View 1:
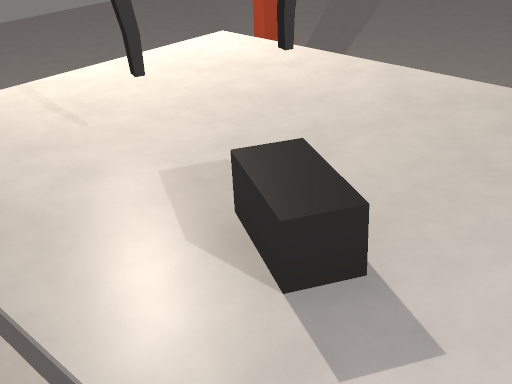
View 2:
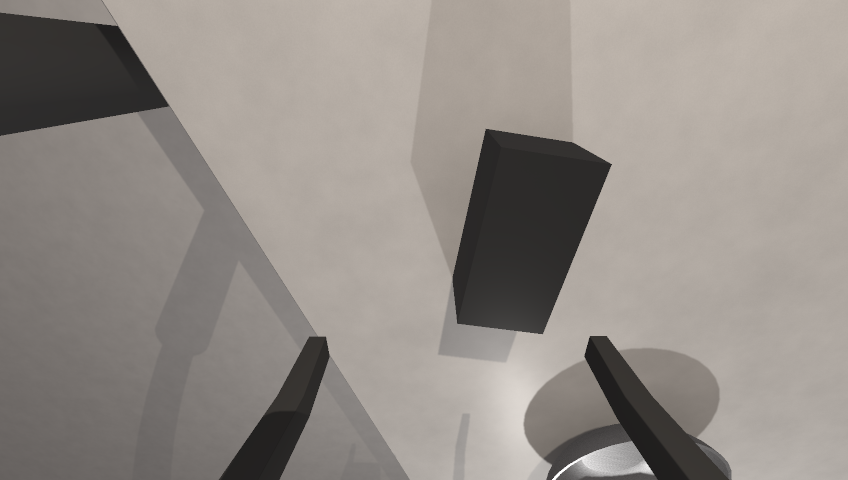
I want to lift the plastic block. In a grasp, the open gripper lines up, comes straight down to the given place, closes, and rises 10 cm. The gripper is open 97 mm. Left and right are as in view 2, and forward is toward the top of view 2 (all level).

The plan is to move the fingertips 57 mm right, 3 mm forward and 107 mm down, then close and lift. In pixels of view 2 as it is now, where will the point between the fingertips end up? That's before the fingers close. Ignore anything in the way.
[533, 221]

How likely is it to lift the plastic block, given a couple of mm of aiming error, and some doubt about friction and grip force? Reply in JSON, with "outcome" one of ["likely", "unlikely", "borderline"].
{"outcome": "likely"}
